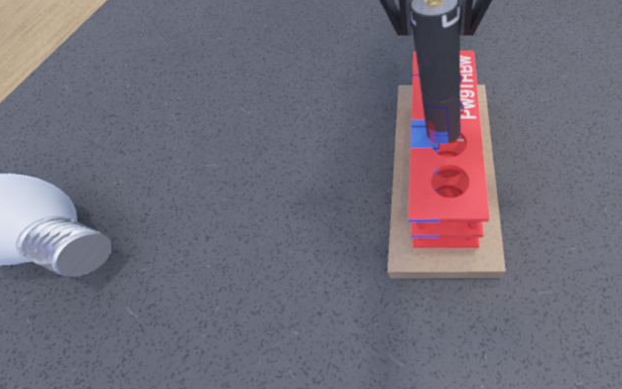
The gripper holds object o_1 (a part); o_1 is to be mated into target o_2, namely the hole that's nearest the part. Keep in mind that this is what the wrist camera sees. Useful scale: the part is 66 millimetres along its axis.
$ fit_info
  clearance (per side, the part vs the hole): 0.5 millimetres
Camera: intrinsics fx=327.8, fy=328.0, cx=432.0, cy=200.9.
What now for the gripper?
Tilt the part's top 5 degrees right and 4 degrees towards the camera, pivoting on its tip. Move the part 3.1 mm right and 3.5 mm towards the camera. Then guide it straight in.
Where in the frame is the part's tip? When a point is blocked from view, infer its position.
[443, 131]
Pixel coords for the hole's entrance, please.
[448, 142]
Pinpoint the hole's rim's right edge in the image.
[466, 143]
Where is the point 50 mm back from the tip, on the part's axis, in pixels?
[437, 41]
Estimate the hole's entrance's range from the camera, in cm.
17.7 cm
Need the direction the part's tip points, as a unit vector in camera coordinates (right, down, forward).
[0.08, 0.53, 0.84]
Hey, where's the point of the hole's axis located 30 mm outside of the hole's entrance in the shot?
[451, 100]
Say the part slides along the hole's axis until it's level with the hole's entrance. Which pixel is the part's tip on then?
[443, 136]
